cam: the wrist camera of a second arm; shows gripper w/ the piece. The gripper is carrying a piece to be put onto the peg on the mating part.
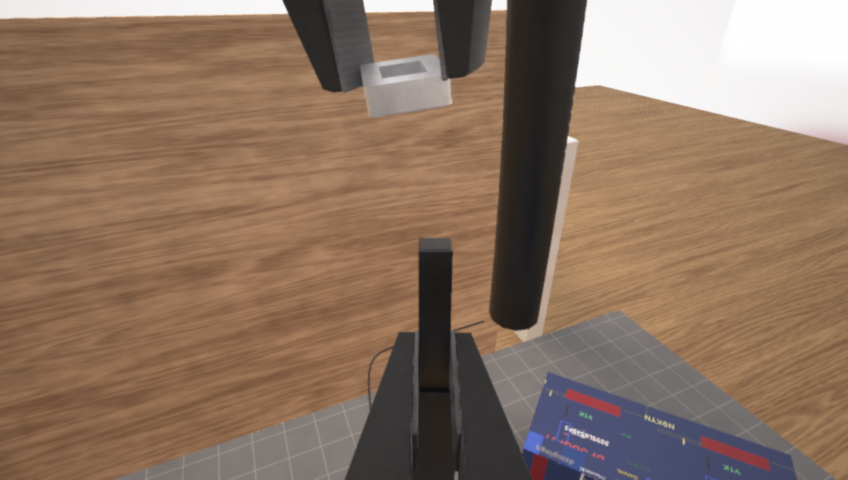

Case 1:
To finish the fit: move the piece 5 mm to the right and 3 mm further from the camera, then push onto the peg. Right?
No. Swing the piece's rear end 6° to the right and 15° further from the camera, pivoting on its leading end. Turn it 9° clockwise, as seen from its rear end. Then make that move, and push it straight on.
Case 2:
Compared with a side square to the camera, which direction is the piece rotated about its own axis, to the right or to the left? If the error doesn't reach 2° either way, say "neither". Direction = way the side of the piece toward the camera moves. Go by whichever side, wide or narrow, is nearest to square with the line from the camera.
Right
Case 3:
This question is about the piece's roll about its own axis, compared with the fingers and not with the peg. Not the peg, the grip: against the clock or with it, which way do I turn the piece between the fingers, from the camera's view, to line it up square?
with
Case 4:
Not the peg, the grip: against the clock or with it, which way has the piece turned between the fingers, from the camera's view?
against
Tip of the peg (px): [435, 243]
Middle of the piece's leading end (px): [405, 99]
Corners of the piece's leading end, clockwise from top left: [364, 93], [436, 82], [452, 106], [369, 119]
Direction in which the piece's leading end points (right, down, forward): [0.10, 0.80, 0.60]
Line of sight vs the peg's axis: 67°
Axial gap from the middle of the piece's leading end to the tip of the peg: 28 mm
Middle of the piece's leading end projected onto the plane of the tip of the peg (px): [408, 248]
